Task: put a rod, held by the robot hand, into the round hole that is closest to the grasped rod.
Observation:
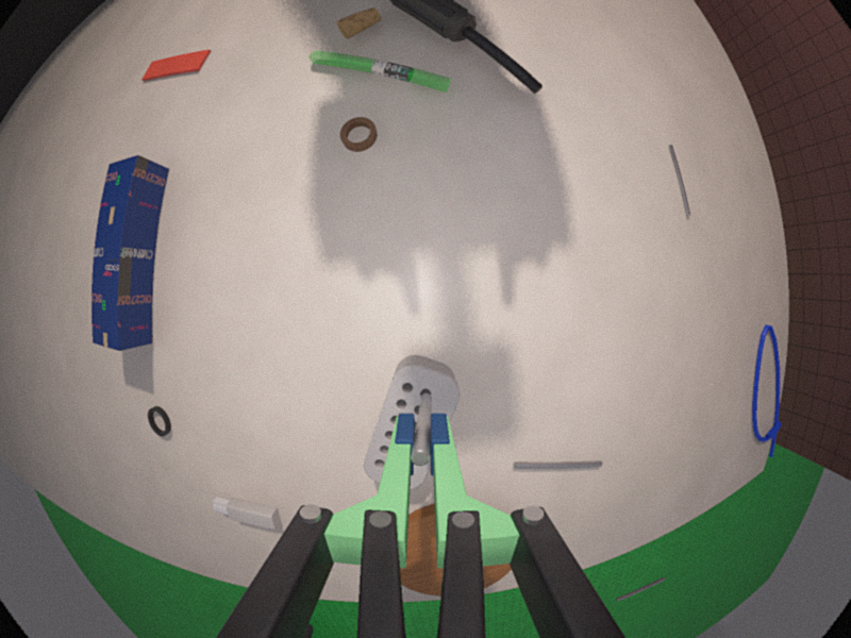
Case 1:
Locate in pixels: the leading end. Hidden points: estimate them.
x=426, y=398
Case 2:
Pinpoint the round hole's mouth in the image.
x=425, y=394
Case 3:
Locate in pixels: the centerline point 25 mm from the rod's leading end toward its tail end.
x=424, y=412
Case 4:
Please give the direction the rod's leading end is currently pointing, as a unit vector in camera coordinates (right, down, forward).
[0.03, 0.02, 1.00]
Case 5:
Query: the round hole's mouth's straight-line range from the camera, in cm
16.4 cm
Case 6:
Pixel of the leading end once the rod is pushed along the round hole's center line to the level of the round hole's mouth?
x=426, y=391
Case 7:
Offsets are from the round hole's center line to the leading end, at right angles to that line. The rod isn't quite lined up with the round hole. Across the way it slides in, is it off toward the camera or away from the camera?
toward
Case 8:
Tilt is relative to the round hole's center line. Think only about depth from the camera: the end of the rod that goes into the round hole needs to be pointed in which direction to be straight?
Toward the camera
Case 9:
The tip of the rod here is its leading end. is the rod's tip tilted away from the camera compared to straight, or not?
yes
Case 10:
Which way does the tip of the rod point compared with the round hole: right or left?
Right
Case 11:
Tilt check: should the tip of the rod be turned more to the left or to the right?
left
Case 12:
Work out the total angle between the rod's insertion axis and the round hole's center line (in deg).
6
